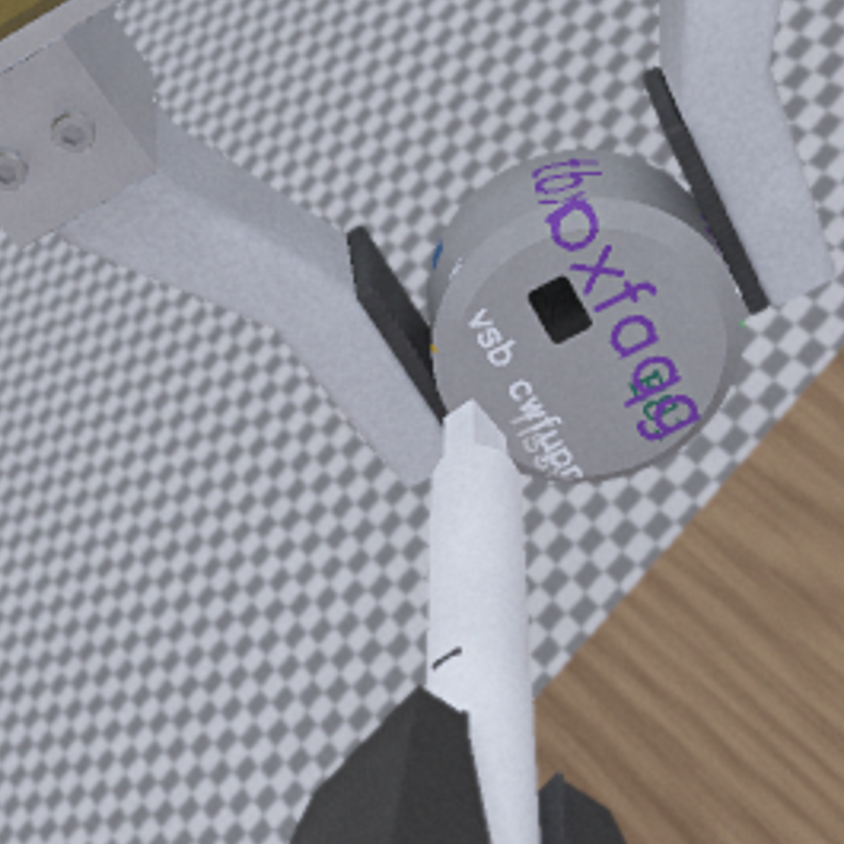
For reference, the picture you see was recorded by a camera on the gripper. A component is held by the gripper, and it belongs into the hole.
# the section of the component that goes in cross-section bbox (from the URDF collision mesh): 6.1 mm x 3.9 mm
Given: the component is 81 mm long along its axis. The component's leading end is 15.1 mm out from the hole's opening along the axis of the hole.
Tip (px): [475, 428]
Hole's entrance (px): [559, 310]
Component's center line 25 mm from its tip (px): [477, 551]
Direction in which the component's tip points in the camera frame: [0.00, -0.59, 0.81]
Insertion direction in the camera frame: [-0.06, -0.62, 0.78]
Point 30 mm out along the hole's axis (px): [590, 448]
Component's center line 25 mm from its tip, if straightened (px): [492, 559]
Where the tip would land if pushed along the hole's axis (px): [466, 361]
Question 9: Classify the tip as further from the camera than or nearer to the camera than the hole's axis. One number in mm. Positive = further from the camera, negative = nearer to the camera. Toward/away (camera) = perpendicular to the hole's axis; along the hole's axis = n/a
4.0
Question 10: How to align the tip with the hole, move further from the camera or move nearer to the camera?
Nearer
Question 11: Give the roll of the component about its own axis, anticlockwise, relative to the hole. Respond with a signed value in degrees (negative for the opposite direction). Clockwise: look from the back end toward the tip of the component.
8.9
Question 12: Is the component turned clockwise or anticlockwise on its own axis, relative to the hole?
Anticlockwise
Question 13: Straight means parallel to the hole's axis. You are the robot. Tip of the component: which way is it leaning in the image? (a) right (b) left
a
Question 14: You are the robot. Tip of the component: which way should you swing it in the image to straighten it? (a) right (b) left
b
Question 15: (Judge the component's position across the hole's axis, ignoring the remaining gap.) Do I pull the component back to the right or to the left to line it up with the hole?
right
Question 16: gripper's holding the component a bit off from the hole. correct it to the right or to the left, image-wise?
to the right
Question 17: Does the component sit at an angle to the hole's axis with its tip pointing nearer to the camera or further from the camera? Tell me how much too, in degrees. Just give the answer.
2.6° further
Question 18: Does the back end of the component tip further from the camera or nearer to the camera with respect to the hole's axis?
Nearer
